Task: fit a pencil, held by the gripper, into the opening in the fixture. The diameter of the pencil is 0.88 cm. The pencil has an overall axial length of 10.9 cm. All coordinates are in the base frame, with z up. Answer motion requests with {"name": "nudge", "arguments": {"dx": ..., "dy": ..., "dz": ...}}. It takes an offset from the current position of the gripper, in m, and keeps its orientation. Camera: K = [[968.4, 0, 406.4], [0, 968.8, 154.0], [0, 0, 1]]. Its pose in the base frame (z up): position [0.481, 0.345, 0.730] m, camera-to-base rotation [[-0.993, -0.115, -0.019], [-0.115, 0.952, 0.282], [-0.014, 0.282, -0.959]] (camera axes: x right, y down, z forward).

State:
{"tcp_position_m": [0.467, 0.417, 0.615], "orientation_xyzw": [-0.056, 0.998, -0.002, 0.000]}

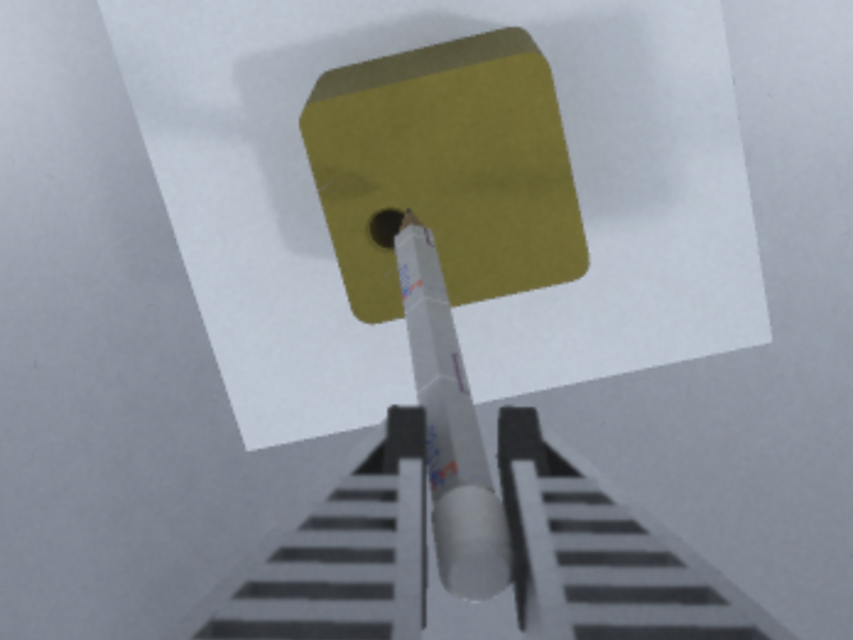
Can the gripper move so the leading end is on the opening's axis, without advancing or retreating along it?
{"name": "nudge", "arguments": {"dx": 0.003, "dy": 0.010, "dz": 0.000}}
